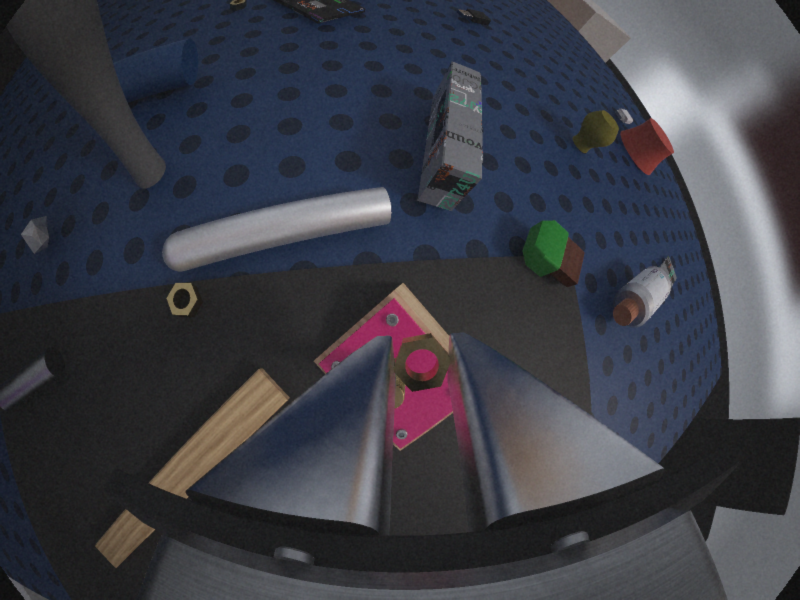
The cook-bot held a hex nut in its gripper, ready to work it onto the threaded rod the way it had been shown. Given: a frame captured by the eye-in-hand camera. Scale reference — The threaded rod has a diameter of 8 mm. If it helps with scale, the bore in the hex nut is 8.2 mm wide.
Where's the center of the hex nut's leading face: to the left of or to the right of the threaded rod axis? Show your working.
Leading end at [421, 358], threaded rod at [390, 397]
Gap along the axis ≈ 0.3 mm
Pushed straight on, it lands at [421, 358]
Its miss has a component of 28.6 px to the right
Scale that way ≈ 3.67 px/mm
Offset = 28.6 / 3.67 = 7.8 mm
Final answer: Right
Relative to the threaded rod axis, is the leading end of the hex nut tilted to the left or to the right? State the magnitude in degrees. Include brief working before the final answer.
Leading end at [421, 358]
10 mm back along its center line: [422, 369]
If it were straight, that would be at [422, 369]
The difference has a component of 0.1 px to the left
At about 4.25 px/mm, that's 0.1 / 4.25 = 0.0 mm
Its back end leans asin(0.0 / 10) = 0° that way
Final answer: 0°
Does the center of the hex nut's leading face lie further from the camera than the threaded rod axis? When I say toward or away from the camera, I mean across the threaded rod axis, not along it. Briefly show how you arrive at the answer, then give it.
Leading end at [421, 358], threaded rod at [390, 397]
Gap along the axis ≈ 0.3 mm
Pushed straight on, it lands at [421, 358]
Its miss has a component of 40.6 px nearer to the camera
Scale that way ≈ 3.42 px/mm
Offset = 40.6 / 3.42 = 11.9 mm
Final answer: No
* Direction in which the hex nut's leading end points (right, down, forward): [0.04, -0.06, 1.00]
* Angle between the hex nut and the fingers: 23°
